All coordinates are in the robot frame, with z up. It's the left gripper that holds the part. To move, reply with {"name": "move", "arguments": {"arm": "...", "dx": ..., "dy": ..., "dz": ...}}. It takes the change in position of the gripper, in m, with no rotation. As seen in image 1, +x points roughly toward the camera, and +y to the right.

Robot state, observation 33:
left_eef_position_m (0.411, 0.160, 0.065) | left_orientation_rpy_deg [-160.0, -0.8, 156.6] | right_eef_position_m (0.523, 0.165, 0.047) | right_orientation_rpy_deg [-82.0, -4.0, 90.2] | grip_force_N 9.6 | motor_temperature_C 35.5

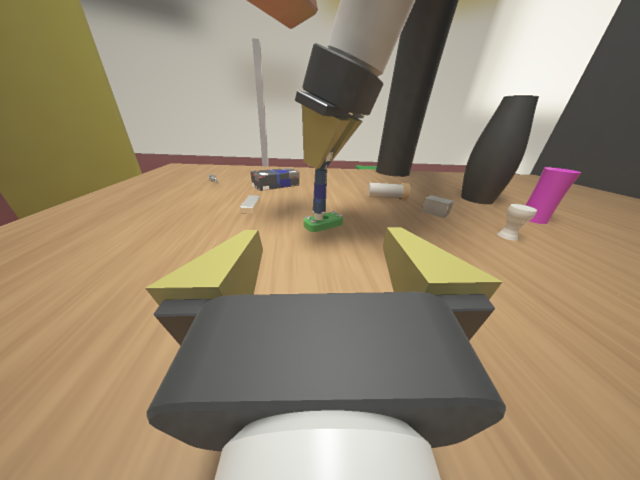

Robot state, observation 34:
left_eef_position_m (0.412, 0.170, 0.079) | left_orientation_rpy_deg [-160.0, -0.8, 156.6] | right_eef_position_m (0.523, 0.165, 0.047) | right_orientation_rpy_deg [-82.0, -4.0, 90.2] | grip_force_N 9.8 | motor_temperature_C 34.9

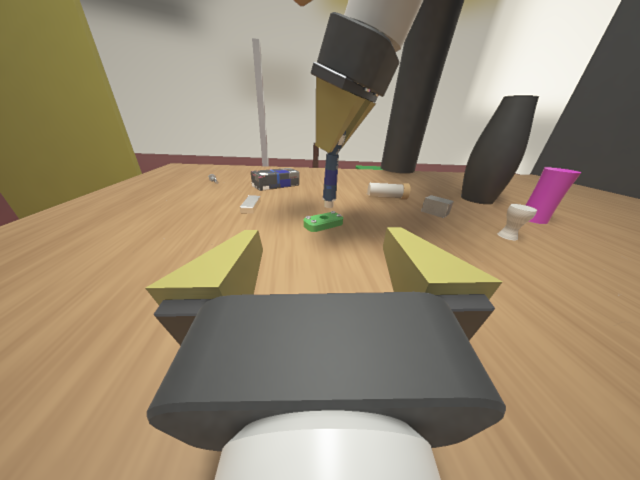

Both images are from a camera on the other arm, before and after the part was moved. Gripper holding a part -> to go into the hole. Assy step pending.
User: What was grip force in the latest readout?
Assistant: 9.8 N
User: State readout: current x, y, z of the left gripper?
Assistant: (0.412, 0.170, 0.079)
